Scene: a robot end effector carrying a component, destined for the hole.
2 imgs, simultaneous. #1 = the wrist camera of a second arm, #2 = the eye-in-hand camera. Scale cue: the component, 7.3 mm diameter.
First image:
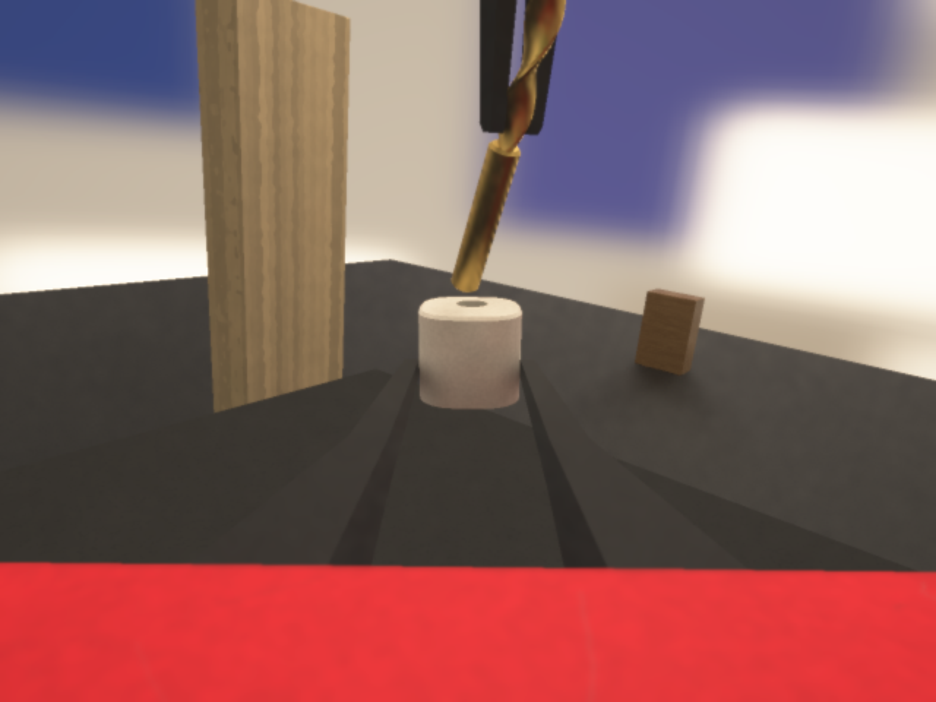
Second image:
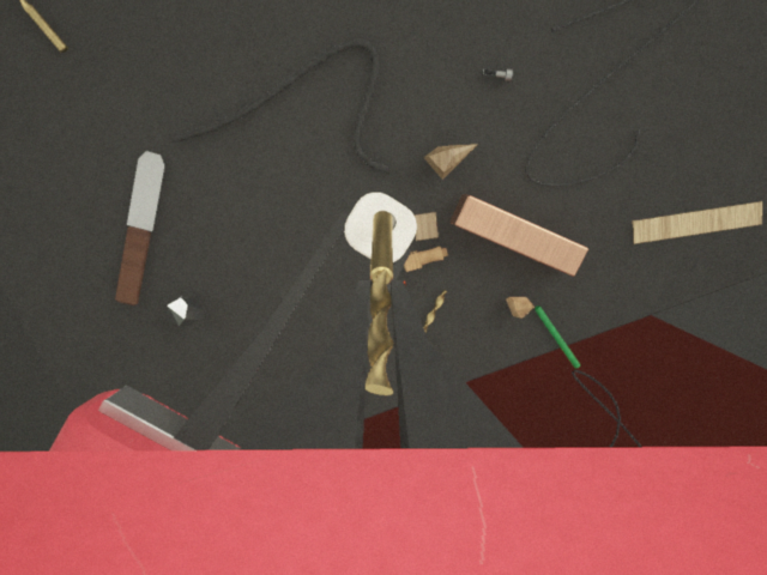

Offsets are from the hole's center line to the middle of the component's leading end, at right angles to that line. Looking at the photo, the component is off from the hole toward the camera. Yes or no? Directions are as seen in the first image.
No
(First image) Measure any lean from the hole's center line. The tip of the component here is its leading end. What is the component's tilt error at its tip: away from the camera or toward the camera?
The tip is off by 24° away from the camera.
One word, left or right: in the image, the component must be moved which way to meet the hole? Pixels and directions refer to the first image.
right
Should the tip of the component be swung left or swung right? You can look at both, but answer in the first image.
It should be swung right.
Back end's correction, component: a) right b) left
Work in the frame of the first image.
b
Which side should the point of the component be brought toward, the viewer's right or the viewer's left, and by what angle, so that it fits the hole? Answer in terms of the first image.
The viewer's right, 14°
